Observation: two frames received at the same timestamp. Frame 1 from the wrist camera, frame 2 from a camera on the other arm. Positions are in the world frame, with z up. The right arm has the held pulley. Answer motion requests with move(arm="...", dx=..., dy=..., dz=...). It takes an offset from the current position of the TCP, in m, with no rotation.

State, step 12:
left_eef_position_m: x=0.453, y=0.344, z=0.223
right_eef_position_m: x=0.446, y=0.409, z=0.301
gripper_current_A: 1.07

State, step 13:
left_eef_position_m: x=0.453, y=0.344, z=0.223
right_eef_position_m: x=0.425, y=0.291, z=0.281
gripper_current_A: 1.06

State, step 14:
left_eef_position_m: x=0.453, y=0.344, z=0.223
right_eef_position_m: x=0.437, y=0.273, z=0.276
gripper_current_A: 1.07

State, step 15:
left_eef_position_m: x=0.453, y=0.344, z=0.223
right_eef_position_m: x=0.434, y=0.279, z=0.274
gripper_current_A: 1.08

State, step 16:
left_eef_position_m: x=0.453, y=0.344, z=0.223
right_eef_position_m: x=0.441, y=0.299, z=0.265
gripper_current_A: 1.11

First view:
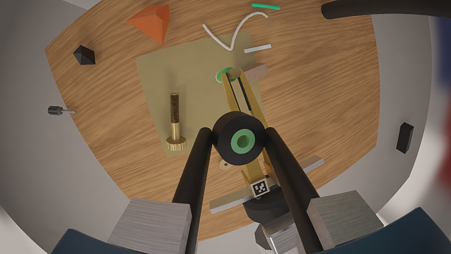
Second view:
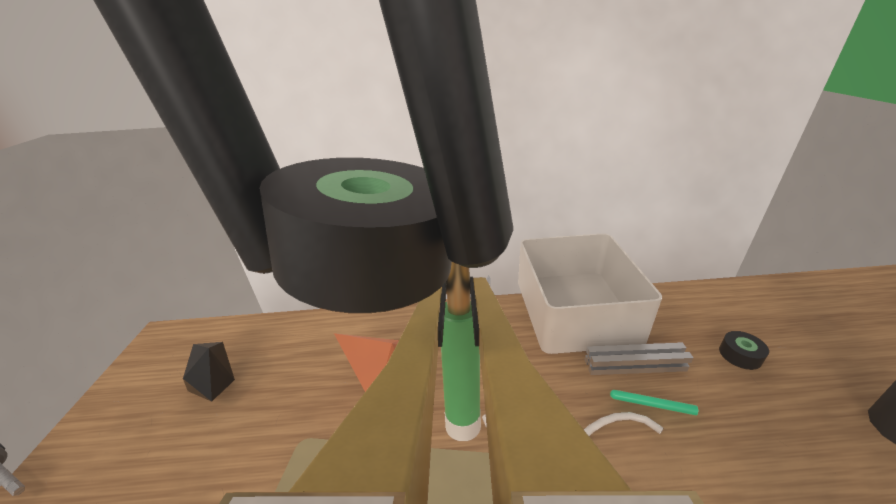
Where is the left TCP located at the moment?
x=0.453, y=0.344, z=0.223
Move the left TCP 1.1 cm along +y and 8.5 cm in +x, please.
move(arm="left", dx=0.085, dy=0.011, dz=0.000)
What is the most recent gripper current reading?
1.11 A
